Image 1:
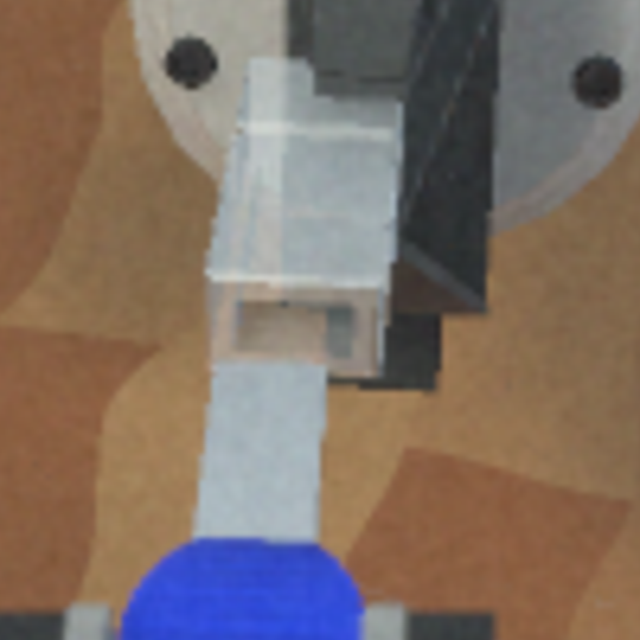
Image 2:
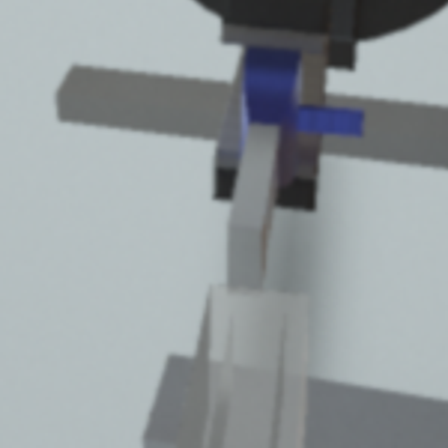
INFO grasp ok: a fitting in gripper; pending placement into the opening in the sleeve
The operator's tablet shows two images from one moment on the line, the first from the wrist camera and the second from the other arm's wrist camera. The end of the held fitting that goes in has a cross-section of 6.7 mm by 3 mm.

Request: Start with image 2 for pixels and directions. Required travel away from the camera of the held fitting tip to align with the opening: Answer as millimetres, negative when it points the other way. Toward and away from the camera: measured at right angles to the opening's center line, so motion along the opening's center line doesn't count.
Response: 0

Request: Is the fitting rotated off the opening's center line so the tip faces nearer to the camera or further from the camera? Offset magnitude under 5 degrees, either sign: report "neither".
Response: neither

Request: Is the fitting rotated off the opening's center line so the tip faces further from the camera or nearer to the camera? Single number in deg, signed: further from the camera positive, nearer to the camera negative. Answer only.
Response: -2

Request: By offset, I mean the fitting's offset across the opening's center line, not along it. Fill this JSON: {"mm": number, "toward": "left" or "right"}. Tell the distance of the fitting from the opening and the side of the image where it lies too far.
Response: {"mm": 2, "toward": "left"}

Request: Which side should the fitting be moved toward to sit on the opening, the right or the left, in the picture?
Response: right

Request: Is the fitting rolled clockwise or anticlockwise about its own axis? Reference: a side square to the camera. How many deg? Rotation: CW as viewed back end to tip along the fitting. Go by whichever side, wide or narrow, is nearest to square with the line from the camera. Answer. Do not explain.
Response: 8 degrees clockwise
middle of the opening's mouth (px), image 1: (293, 328)
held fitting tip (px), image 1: (270, 382)
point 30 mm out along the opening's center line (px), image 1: (249, 637)
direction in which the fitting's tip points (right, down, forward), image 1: [0.00, -0.61, 0.79]
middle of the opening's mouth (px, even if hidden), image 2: (258, 347)
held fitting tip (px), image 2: (244, 262)
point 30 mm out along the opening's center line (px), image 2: (287, 137)
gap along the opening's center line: 9 mm
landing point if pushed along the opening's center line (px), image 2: (230, 337)
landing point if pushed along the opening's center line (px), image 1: (283, 299)

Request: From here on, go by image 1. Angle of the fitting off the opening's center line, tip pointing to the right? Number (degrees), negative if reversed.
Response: -2

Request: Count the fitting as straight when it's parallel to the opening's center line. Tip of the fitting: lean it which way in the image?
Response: Right
